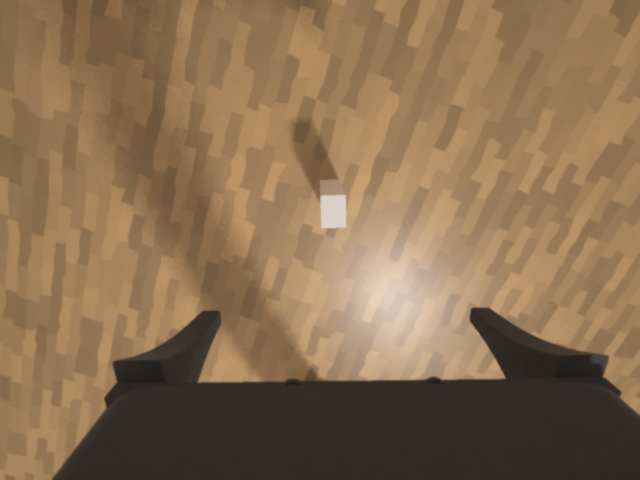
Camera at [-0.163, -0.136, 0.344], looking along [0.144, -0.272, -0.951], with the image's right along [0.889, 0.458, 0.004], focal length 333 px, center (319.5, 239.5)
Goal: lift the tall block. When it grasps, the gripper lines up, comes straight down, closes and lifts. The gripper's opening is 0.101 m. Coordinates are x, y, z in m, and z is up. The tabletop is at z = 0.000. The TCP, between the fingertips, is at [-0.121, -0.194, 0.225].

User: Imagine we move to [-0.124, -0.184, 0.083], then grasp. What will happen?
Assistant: It's held firmly, and lifts cleanly.

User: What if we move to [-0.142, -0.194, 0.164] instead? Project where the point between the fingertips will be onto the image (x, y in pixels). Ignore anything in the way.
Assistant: [303, 244]

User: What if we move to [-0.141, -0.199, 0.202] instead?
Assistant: [299, 280]

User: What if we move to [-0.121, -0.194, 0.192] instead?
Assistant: [340, 280]

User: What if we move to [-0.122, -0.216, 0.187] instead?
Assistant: [318, 308]
